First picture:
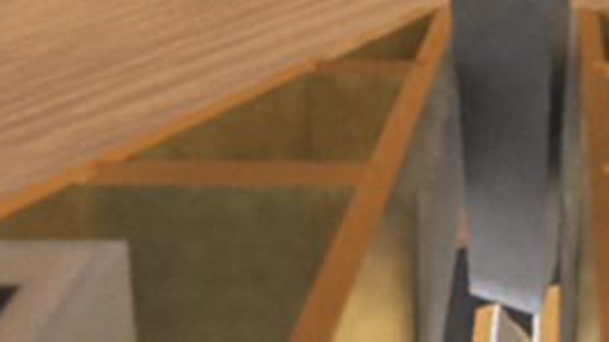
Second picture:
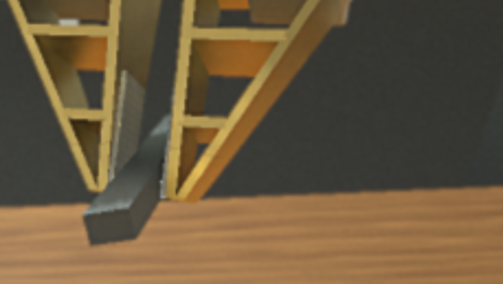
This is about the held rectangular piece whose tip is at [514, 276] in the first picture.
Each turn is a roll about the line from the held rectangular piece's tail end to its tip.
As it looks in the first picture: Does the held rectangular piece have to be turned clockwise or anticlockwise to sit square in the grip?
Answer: anticlockwise

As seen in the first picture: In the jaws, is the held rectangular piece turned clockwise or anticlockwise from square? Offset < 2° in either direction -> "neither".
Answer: clockwise
